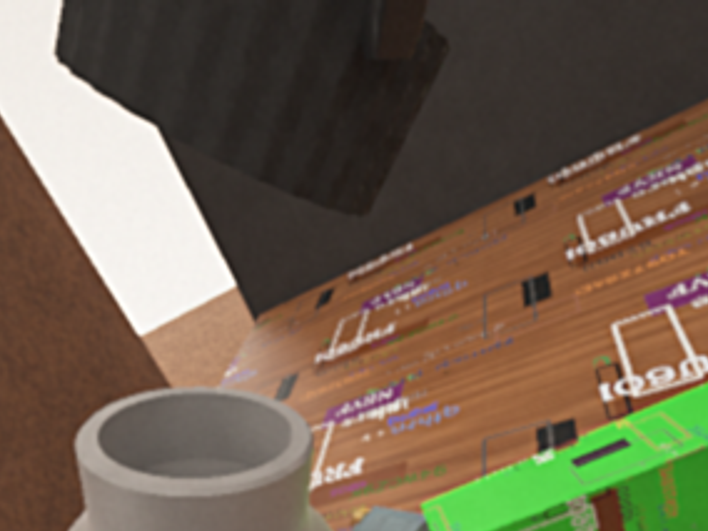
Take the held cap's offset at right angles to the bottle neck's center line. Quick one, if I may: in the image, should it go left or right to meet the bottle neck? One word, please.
left
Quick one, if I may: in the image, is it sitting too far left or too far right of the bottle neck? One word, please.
right
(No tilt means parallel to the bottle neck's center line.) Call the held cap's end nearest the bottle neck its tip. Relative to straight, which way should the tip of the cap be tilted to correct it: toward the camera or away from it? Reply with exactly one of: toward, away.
toward
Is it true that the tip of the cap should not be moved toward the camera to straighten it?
No
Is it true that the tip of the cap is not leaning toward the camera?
Yes
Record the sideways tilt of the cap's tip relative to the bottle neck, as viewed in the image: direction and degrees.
Left, 22°
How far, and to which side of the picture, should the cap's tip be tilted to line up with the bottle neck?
22° to the right
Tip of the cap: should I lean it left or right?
Right.
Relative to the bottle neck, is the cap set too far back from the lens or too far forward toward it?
Too far back from the lens, 8.6 mm.
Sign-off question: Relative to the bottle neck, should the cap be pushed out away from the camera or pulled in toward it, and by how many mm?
In toward the camera, 8.6 mm
